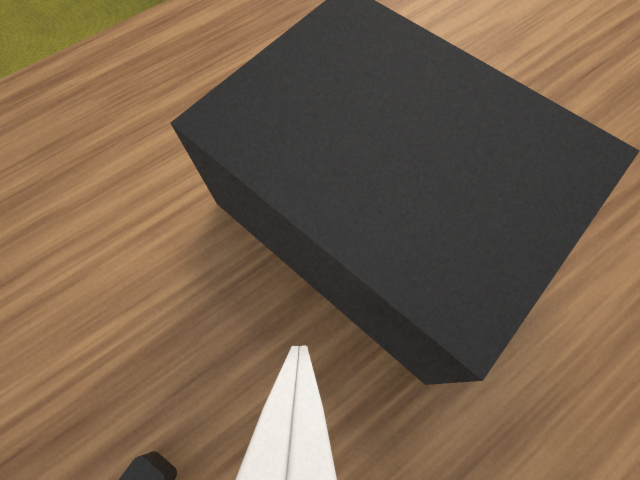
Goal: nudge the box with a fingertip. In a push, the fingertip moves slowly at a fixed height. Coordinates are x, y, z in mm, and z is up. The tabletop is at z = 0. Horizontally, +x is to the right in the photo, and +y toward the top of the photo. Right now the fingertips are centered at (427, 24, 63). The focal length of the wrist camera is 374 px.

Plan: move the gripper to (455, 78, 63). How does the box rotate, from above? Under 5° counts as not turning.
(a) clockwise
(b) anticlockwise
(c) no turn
c

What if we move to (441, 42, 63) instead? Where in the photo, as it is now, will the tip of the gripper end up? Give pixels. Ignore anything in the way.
(334, 305)

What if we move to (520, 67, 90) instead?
(544, 225)

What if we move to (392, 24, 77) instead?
(203, 347)

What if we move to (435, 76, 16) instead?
(320, 264)

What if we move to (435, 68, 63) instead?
(319, 247)

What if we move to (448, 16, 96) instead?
(360, 367)

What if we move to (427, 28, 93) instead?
(293, 329)

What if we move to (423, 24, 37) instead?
(295, 356)
